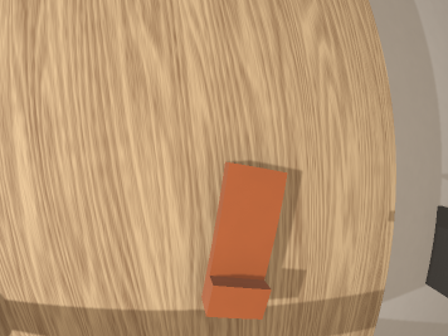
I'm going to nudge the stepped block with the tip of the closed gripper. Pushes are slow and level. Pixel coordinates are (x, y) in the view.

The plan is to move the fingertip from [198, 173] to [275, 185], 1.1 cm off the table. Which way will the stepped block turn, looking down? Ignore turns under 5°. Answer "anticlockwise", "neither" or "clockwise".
clockwise
